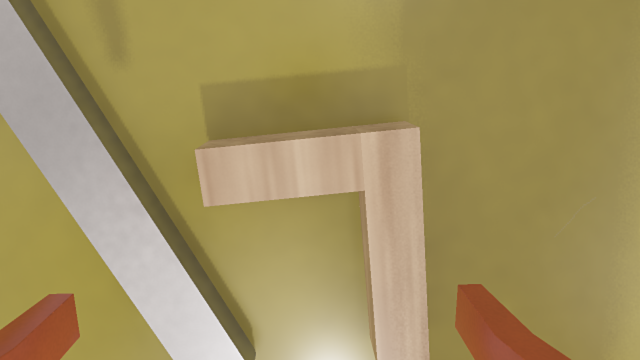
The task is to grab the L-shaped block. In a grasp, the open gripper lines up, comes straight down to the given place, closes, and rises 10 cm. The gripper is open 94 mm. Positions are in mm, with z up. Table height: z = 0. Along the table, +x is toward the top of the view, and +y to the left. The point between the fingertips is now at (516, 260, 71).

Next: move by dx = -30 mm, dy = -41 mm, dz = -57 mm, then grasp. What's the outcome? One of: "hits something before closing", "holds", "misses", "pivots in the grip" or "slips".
holds

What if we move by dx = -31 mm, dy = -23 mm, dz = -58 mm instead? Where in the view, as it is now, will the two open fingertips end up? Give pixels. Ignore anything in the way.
(221, 307) and (459, 301)
